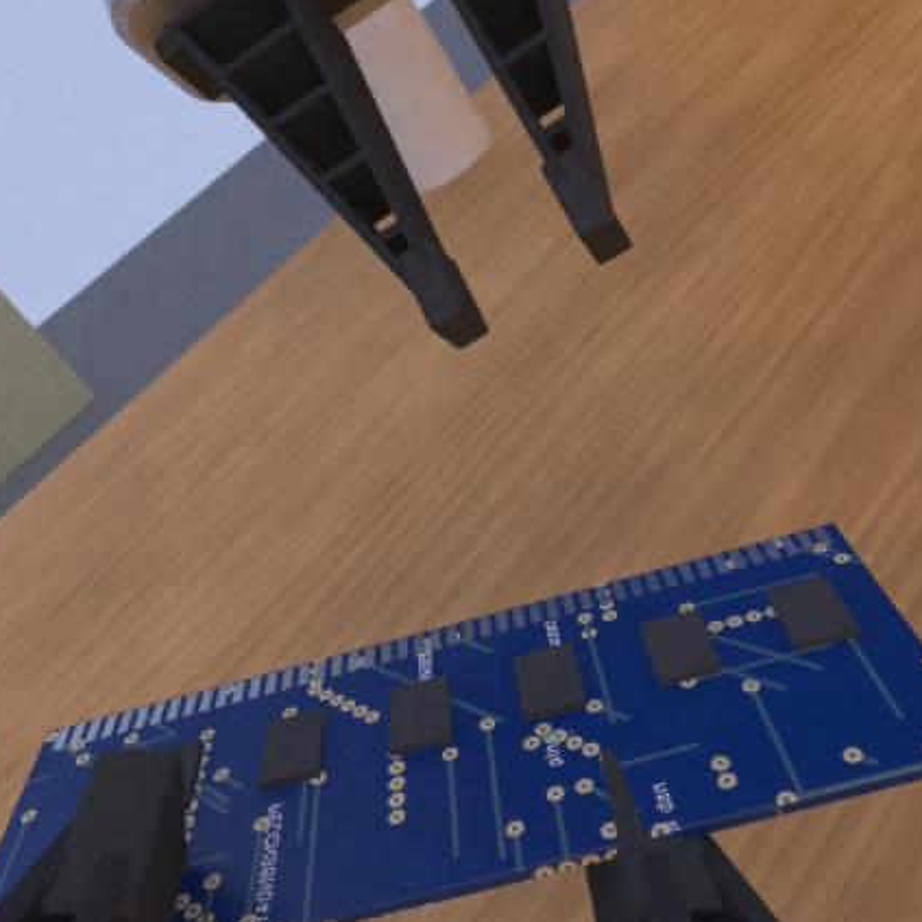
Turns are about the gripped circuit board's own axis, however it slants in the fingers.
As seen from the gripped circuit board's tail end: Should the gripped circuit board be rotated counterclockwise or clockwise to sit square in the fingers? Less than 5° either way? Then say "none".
Clockwise
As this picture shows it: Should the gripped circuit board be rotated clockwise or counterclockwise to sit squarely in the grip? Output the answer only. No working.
Clockwise
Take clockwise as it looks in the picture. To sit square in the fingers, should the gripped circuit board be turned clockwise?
Yes
